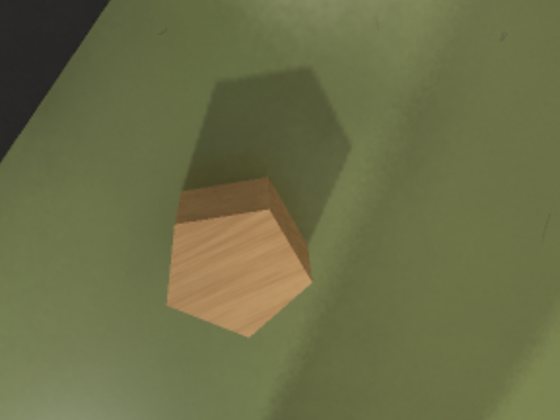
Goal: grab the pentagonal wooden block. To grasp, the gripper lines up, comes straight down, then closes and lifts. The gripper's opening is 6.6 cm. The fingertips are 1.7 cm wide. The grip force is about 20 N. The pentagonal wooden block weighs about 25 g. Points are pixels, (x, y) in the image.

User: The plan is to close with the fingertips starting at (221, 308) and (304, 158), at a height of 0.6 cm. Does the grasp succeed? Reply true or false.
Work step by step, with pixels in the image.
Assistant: Way in: clear.
The fingers overlap it by 2.0 cm from their tips.
Width at the pads: 4.6 cm
Once gripped, the pads press on it head-on.
Weight: about 25 g
Center of mass: (235, 254), 0.6 cm horizontally from the middle of where it's gripped
The pads can hold that.
Answer: true
